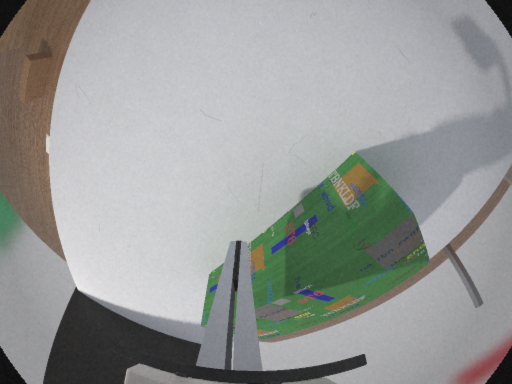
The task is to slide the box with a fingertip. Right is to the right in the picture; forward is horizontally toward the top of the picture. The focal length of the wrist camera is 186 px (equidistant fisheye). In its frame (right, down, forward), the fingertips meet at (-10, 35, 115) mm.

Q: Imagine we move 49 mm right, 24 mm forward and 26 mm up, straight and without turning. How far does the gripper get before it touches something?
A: About 35 mm

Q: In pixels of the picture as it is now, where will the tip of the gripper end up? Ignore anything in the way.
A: (335, 255)

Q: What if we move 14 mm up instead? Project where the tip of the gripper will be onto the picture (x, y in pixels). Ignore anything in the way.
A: (238, 264)

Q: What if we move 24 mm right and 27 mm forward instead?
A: (281, 215)

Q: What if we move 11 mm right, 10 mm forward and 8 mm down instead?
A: (256, 228)

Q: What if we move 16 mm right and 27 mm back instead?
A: (263, 269)

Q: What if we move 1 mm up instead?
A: (239, 249)

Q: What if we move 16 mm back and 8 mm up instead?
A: (240, 270)
